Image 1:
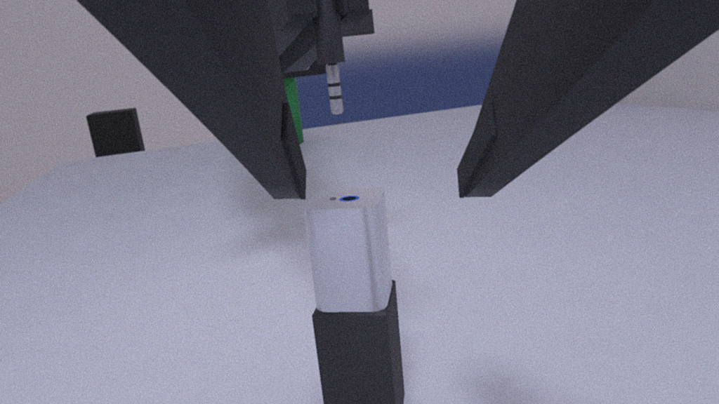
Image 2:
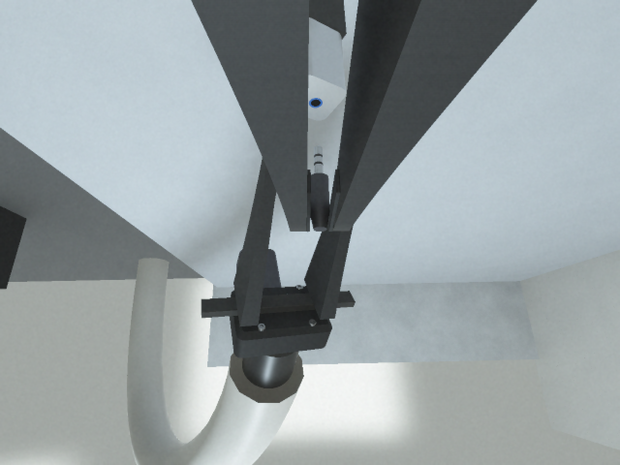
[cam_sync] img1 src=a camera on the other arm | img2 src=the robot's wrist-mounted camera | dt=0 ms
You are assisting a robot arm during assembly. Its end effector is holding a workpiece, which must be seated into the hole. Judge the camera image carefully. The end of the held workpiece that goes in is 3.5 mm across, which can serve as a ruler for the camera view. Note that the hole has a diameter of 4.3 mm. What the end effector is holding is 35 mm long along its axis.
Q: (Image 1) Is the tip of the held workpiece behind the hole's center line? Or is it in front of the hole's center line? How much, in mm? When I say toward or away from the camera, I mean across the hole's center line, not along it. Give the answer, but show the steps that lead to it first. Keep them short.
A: Image 1: tip at (337, 113), hole at (349, 198)
Image 2: tip at (317, 147), hole at (315, 103)
Let g be the gap along the axis, d the offset away from image 1's camera, and s the offset to the right in image 1
s ≈ -0.8 mm
In image 1 it looks 24.6 mm out along the axis: 0.96 g + 0.27 d = 24.6
In image 2 it looks 16.6 mm out along the axis: 0.75 g - 0.63 d + 0.22 s = 16.6
Solving: g = 24.8 mm, d = 2.9 mm
Answer: 2.9 mm behind
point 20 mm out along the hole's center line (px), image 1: (342, 131)
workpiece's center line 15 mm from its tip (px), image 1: (331, 59)
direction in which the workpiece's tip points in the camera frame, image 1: [0.11, 0.95, 0.28]
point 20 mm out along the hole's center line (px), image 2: (317, 141)
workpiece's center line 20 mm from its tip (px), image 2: (319, 191)
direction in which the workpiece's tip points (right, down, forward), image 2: [-0.01, -0.94, 0.34]
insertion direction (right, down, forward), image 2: [-0.02, -0.94, 0.34]
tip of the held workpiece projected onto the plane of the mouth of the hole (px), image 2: (315, 98)
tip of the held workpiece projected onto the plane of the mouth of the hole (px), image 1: (346, 196)
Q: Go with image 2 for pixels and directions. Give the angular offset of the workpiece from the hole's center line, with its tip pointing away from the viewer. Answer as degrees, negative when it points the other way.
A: 0
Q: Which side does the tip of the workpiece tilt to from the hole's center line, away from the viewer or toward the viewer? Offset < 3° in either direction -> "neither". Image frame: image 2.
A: neither
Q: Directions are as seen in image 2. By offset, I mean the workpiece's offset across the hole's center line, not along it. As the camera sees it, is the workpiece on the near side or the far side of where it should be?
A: the near side
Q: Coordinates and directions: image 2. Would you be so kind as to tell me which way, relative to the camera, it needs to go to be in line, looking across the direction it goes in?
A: Away from the camera
